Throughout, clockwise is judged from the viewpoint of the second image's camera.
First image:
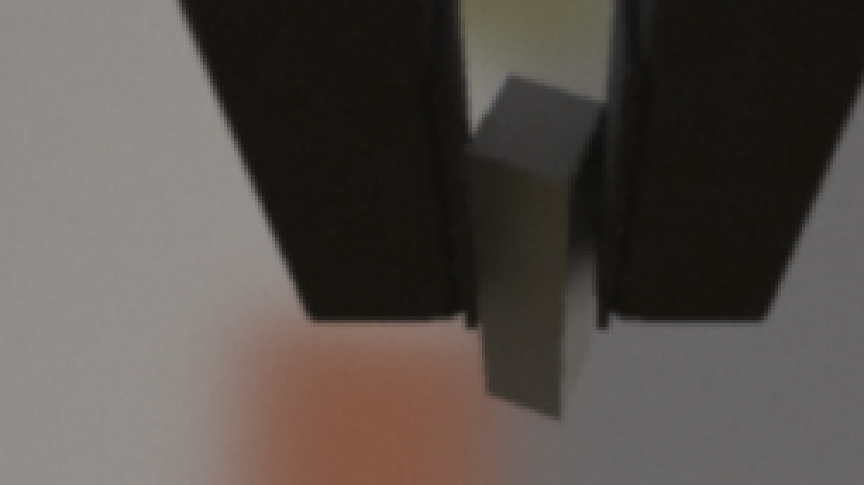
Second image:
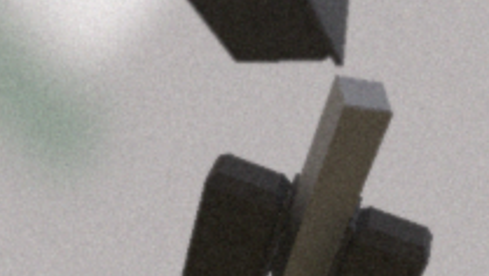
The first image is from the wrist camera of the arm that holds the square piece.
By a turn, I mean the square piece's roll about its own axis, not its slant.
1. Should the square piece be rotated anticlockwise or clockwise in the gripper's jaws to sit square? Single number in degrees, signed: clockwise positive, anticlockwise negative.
22

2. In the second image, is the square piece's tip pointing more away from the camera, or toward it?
toward
